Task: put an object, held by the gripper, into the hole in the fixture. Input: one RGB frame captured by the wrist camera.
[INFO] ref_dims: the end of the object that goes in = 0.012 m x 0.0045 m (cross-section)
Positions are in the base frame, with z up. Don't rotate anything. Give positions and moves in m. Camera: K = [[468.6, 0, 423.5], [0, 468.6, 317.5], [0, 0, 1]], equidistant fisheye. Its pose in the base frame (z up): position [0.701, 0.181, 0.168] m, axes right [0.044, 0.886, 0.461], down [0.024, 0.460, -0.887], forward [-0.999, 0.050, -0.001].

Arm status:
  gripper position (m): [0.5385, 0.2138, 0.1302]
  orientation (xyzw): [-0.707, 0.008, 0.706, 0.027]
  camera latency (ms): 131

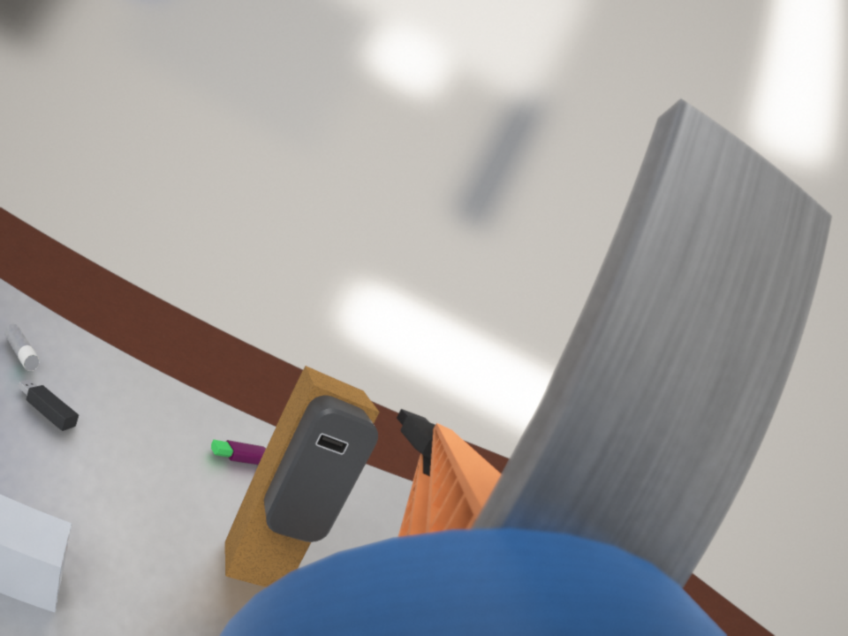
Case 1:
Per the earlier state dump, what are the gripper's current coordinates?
[0.5385, 0.2138, 0.1302]
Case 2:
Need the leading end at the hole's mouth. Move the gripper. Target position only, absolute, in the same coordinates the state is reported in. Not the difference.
[0.5292, 0.1903, 0.1021]
